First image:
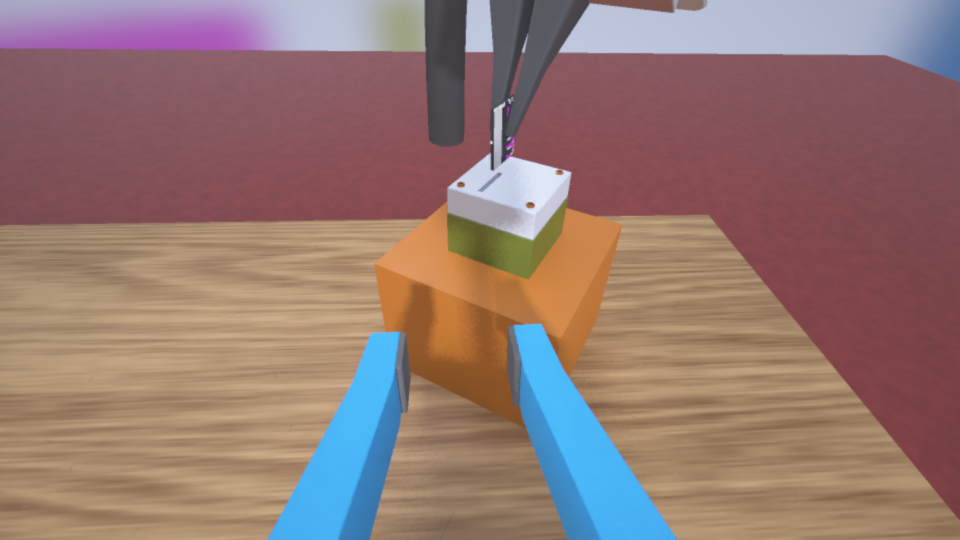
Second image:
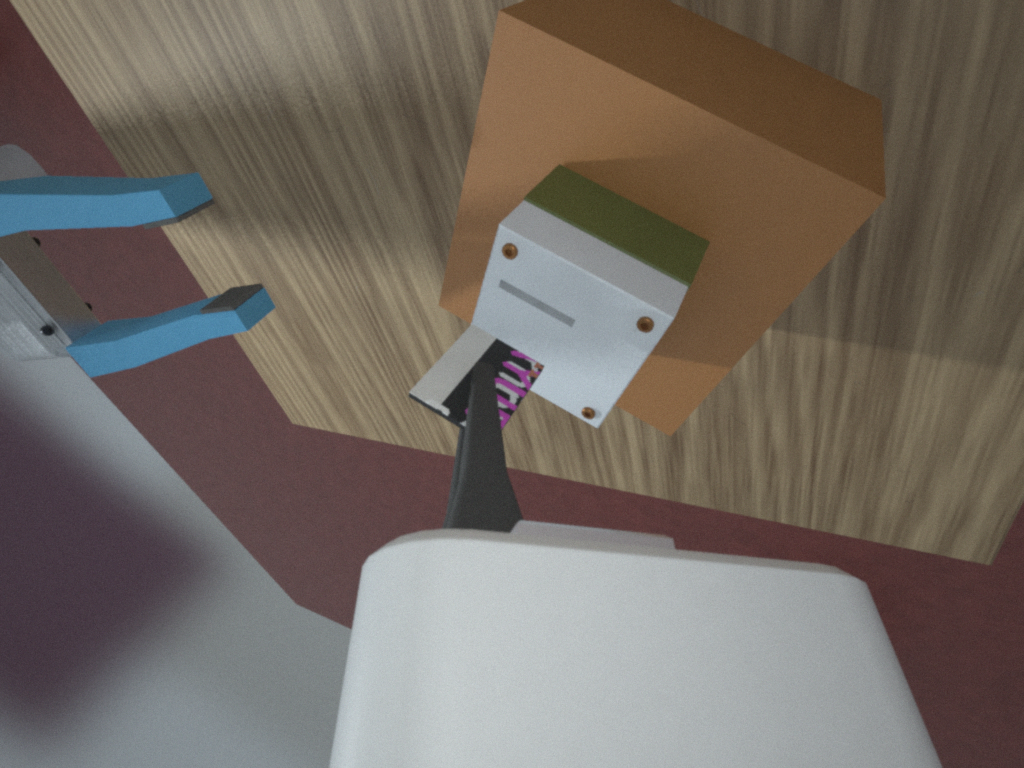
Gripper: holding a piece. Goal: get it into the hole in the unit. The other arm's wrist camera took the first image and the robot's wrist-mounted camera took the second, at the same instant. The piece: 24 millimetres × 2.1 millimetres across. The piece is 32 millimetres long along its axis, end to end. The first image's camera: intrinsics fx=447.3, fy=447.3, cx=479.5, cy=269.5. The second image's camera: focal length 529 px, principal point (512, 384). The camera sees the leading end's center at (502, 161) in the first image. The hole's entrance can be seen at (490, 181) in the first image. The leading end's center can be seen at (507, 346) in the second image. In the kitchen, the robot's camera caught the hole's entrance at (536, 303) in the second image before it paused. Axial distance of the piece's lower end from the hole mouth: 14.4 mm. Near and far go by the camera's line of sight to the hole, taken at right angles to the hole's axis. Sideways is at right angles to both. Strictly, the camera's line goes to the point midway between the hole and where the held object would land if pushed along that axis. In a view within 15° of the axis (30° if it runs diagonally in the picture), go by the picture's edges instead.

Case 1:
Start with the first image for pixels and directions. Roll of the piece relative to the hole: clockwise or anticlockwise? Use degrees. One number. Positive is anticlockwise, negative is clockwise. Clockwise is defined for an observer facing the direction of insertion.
-1

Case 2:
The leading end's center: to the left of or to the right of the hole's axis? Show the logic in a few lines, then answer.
Leading end at (502, 161), hole at (490, 181)
Gap along the axis ≈ 14.4 mm
Pushed straight in, it lands at (501, 185)
Its miss has a component of 10.8 px to the right
Scale that way ≈ 1.78 px/mm
Offset = 10.8 / 1.78 = 6.1 mm
Final answer: right

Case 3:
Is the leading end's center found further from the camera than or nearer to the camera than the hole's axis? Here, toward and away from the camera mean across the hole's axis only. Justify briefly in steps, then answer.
The first image: leading end at (502, 161), hole at (490, 181)
The second image: leading end at (507, 346), hole at (536, 303)
Let g be the gap along the axis, d the offset away from the first image's camera, and s the offset to the right in the first image
s ≈ 6.1 mm
In the first image it looks 11.0 mm out along the axis: 0.88 g + 0.48 d - 0.01 s = 11.0
In the second image it looks 14.7 mm out along the axis: 0.66 g - 0.46 d + 0.59 s = 14.7
Solving: g = 14.4 mm, d = -3.4 mm
Final answer: nearer
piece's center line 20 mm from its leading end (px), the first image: (503, 125)
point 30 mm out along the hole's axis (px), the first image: (492, 130)
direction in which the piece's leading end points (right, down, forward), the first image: [0.01, 0.77, 0.63]
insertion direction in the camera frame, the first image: [-0.02, 0.77, 0.64]
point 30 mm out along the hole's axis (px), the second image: (488, 365)
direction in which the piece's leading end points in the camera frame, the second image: [0.44, -0.60, 0.67]
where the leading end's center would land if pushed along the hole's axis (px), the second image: (528, 319)

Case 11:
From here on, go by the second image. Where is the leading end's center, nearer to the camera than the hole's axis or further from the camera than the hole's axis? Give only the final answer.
further

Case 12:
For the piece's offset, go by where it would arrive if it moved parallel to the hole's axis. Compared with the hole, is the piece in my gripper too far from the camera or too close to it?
It's too far from the camera.
